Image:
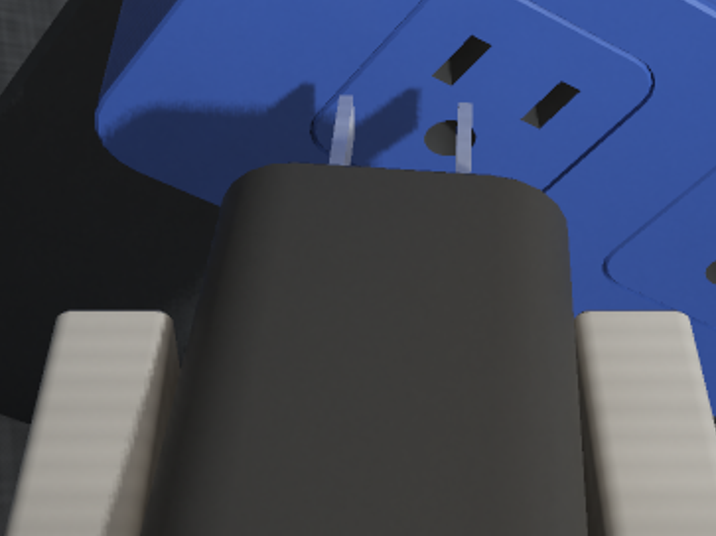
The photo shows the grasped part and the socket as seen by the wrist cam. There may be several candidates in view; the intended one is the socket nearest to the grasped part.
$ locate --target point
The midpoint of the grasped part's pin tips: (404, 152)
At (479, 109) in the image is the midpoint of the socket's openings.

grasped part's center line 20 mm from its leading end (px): (391, 305)
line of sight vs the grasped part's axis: 46 deg
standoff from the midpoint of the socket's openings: 7.7 mm
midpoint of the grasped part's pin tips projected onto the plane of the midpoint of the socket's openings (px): (403, 101)
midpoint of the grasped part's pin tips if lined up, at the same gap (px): (484, 161)
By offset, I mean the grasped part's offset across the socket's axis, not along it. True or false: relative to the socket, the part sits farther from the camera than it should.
False
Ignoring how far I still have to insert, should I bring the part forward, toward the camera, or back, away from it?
I should bring it back.
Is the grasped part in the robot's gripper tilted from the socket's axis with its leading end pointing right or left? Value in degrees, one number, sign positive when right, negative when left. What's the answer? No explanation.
5
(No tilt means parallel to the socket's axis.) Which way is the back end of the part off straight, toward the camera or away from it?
Toward the camera, by 3°.
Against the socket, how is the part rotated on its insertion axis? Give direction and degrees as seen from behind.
Anticlockwise 34°
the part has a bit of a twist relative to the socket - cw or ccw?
ccw
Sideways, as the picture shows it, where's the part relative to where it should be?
Too far left
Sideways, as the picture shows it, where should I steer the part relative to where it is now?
Further right
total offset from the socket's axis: 9.0 mm
